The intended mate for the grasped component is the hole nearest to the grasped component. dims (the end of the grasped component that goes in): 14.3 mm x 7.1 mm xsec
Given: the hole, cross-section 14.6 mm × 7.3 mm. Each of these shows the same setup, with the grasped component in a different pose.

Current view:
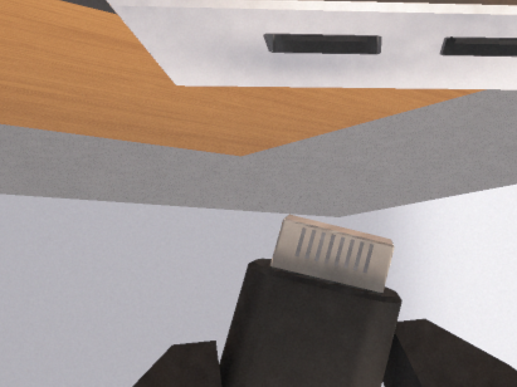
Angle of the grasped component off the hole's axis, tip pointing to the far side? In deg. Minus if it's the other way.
-11
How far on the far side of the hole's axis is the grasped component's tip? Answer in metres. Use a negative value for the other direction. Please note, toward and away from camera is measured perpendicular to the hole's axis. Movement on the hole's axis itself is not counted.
0.005
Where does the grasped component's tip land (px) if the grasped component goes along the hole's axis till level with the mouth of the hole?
[345, 55]

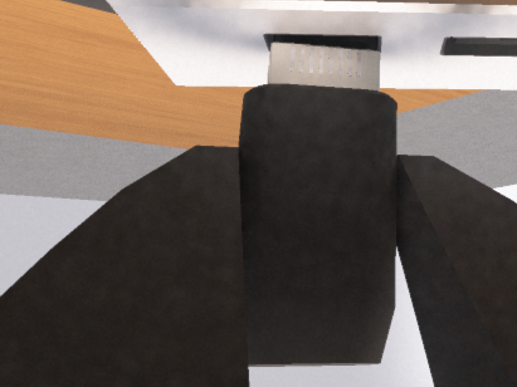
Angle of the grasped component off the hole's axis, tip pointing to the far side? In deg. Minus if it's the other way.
5
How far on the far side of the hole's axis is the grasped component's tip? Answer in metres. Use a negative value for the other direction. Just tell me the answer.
0.002
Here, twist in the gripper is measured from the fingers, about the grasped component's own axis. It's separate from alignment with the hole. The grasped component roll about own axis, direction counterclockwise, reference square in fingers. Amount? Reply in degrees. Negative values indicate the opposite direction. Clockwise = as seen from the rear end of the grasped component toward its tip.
4
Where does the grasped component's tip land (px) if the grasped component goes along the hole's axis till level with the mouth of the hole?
[324, 48]

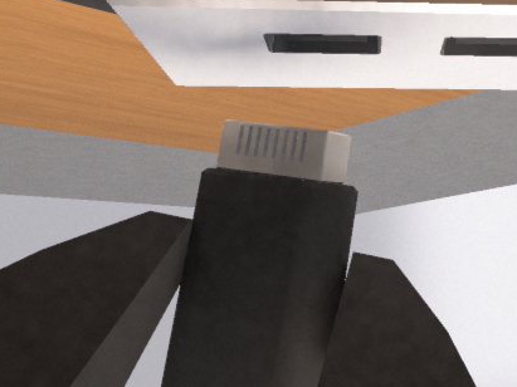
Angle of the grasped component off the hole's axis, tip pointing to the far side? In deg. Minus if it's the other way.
-10
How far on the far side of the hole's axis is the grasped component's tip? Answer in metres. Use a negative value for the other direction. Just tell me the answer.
-0.002
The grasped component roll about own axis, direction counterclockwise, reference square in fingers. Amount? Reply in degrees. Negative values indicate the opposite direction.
21
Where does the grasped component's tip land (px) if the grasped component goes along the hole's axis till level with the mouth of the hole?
[294, 37]

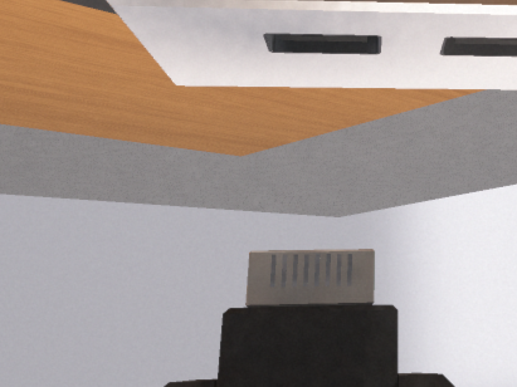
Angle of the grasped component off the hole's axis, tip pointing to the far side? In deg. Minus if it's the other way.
0
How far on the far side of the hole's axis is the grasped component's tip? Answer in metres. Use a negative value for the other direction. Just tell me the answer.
-0.002
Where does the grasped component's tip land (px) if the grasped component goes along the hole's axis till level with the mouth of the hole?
[323, 40]

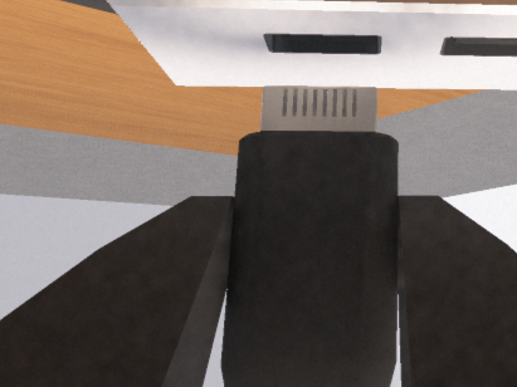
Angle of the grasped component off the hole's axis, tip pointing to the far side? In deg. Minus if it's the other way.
0
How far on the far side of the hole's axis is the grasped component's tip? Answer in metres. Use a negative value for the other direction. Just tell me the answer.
0.000
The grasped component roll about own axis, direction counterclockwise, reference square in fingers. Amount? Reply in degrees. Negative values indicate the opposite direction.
0
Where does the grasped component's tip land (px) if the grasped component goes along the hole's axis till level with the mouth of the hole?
[324, 44]

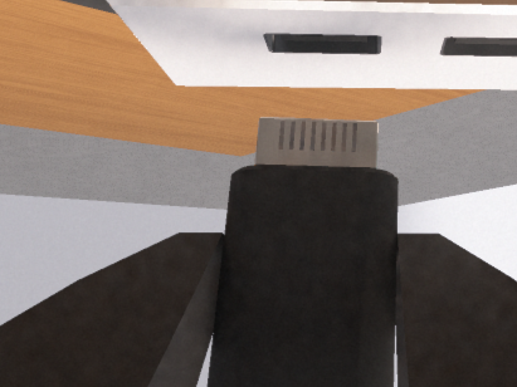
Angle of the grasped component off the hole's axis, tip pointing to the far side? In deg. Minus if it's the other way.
4
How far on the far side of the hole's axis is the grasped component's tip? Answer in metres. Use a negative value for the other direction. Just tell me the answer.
-0.003
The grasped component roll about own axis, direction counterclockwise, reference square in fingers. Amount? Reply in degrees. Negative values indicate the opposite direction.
-3
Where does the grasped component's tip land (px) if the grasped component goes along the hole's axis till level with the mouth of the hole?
[323, 37]
